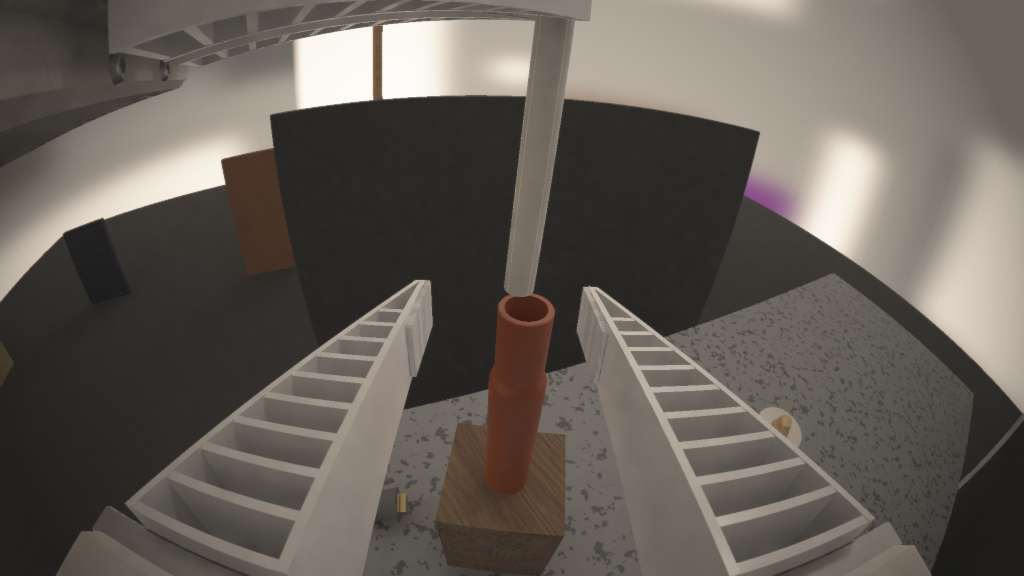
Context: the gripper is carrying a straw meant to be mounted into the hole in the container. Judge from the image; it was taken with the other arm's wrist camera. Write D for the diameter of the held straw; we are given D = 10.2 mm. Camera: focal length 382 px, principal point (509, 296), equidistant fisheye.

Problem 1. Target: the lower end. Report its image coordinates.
(518, 287)
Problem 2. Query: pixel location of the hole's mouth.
(526, 307)
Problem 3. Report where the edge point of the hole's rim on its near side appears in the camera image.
(525, 321)
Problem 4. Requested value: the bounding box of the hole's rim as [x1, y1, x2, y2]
[504, 295, 548, 321]
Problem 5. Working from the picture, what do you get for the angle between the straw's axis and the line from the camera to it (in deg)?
54.6°
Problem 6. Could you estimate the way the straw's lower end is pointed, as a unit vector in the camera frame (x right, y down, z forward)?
[-0.10, 0.79, 0.60]
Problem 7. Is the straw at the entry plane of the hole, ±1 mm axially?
No
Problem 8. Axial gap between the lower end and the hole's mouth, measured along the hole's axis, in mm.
10.8 mm
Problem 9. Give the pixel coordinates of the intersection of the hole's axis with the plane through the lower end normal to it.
(529, 283)
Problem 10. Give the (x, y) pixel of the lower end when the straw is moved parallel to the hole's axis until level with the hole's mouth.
(516, 313)
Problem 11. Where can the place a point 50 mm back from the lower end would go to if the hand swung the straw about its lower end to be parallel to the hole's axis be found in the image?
(532, 141)
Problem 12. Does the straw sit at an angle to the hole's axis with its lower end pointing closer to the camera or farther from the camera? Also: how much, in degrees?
Farther, 2.0°
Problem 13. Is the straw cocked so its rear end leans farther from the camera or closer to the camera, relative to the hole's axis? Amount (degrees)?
Closer, 2.0°
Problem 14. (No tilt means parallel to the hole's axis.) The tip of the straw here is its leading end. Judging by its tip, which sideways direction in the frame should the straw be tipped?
Right
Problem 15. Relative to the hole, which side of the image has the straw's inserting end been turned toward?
Left
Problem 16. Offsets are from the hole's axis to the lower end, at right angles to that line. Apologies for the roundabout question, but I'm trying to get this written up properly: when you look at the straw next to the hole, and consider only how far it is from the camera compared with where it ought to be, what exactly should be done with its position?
Move it farther from the camera
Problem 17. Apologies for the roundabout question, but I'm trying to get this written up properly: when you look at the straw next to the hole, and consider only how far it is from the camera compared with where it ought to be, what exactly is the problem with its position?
It's too close to the camera
